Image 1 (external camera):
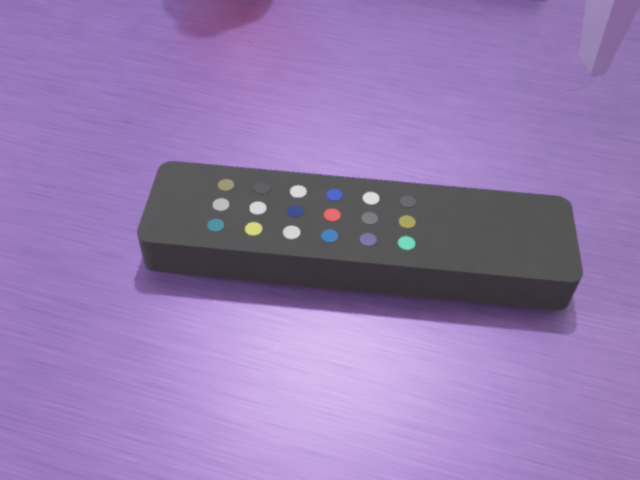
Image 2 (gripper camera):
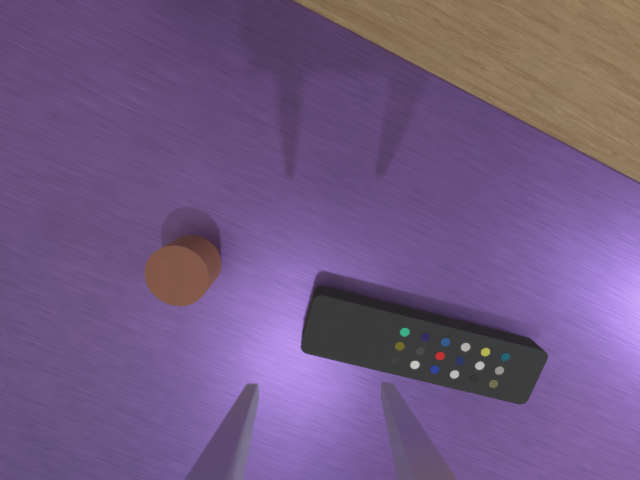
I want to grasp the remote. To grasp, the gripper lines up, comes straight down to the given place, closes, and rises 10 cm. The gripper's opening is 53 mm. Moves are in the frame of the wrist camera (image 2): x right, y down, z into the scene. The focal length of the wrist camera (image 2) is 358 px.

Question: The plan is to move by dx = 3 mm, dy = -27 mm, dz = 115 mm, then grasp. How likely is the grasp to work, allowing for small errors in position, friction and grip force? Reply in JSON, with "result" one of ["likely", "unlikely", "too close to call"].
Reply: {"result": "unlikely"}
